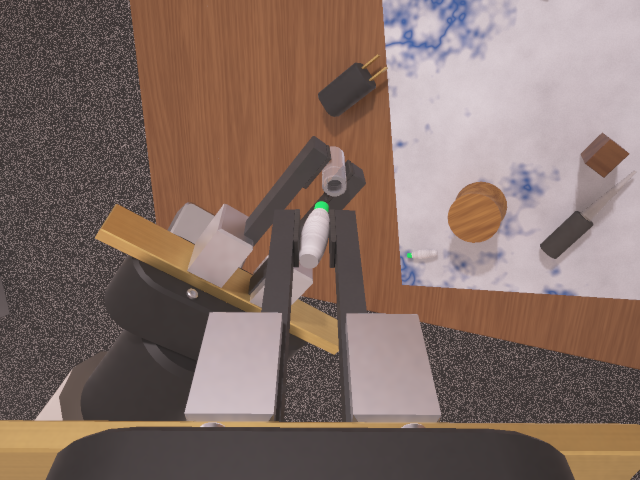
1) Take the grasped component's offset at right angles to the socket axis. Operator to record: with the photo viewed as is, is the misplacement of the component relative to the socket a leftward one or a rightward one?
Leftward

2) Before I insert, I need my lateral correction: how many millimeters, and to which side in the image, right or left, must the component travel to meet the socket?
5 mm, right

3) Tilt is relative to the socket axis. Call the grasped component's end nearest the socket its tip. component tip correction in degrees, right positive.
-8

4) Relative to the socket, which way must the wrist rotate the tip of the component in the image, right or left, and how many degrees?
Left, 8 degrees

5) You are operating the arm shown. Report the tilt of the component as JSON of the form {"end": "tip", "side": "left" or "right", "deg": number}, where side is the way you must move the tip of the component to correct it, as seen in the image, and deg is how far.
{"end": "tip", "side": "left", "deg": 8}

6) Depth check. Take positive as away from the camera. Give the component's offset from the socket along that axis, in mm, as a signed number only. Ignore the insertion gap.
+2
